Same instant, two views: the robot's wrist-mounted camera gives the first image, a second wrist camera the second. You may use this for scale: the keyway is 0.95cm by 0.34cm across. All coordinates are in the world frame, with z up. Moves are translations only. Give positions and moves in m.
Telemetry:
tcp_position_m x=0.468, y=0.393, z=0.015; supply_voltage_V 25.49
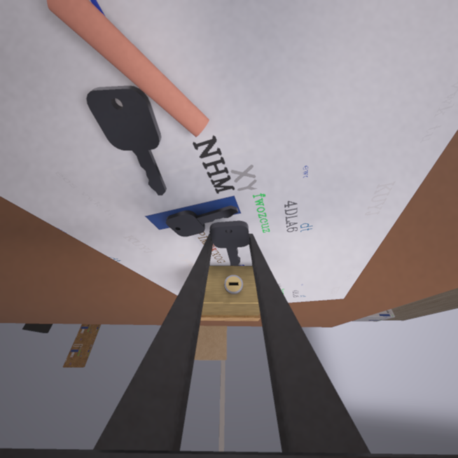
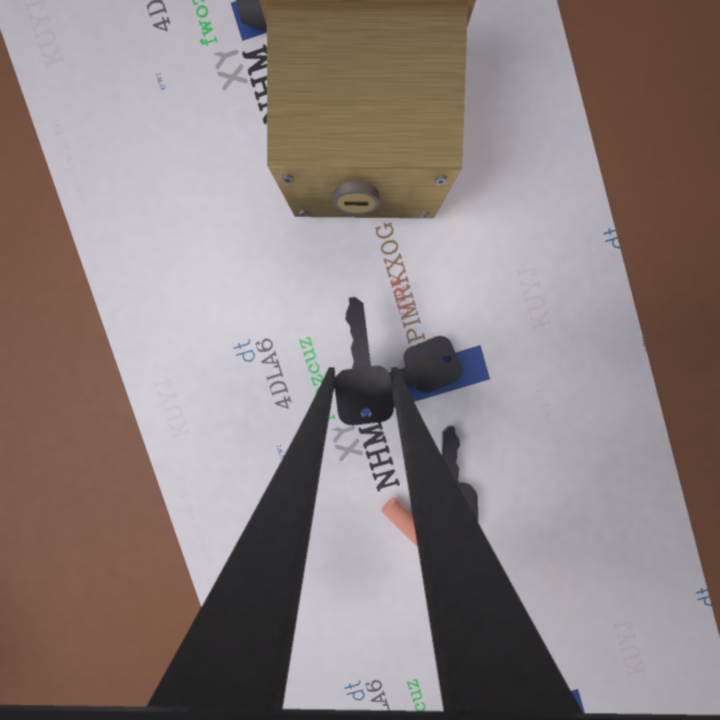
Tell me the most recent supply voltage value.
25.49 V

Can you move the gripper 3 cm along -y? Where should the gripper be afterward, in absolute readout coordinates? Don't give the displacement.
x=0.468, y=0.363, z=0.015
